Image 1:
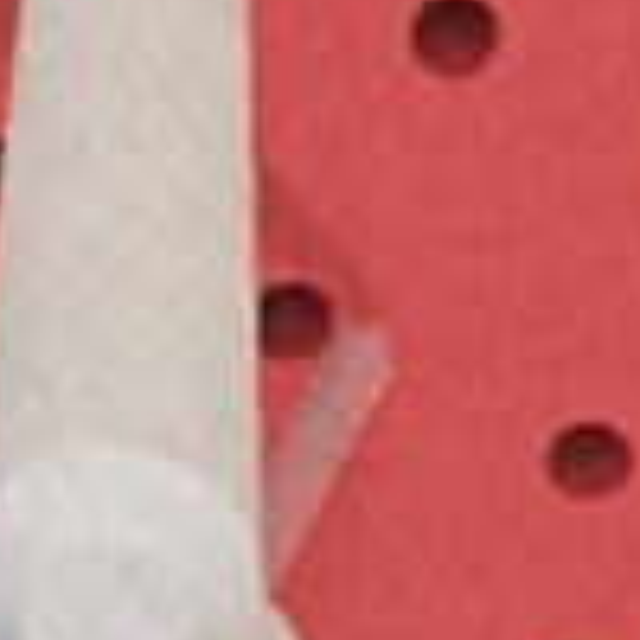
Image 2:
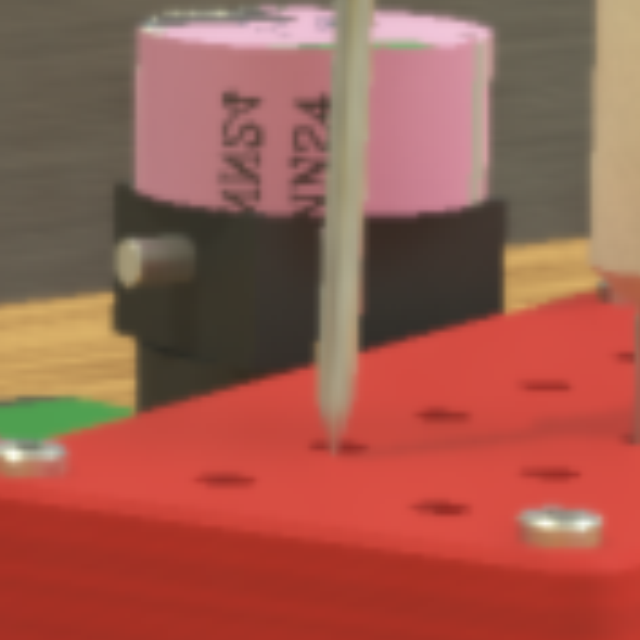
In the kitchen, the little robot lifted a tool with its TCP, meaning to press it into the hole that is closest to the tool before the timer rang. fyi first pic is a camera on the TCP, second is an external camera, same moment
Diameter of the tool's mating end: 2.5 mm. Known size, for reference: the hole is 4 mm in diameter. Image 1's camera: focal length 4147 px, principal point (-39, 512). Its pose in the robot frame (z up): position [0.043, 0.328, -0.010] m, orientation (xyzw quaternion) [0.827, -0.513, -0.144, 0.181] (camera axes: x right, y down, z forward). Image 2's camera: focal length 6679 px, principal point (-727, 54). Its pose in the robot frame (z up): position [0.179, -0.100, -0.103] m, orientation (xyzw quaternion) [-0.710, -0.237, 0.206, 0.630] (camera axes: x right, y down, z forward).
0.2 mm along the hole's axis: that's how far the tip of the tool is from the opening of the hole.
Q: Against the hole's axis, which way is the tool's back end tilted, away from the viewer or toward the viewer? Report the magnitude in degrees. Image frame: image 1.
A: 2° toward
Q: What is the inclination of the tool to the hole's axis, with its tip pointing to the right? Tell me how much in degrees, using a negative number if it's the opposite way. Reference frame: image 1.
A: 14
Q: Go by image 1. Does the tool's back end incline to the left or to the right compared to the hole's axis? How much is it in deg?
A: 14° left
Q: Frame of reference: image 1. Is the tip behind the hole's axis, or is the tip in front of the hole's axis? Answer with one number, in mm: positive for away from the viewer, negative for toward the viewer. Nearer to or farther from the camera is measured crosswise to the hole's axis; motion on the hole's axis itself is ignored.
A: 0.5
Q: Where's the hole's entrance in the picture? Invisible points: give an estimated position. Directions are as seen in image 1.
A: (291, 322)
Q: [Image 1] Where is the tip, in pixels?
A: (379, 328)
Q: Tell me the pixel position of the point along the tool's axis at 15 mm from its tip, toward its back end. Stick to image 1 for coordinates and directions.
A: (304, 464)
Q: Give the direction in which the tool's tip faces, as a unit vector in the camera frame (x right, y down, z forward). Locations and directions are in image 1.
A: [0.29, -0.42, 0.86]
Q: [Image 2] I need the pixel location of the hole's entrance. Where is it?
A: (337, 447)
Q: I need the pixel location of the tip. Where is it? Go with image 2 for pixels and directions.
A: (333, 454)
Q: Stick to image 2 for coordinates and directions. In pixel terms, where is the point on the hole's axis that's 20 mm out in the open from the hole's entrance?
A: (345, 145)
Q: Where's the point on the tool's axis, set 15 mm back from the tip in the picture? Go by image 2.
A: (343, 225)
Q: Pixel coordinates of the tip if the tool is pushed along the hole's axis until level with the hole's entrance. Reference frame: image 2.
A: (332, 457)
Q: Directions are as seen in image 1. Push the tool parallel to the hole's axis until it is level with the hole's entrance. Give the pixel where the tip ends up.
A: (379, 326)
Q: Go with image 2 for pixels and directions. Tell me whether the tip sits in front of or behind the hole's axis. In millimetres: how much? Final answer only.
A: 3.9 mm in front
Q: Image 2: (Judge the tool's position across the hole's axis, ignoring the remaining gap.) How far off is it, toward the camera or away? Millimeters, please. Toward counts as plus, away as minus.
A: +3.9 mm
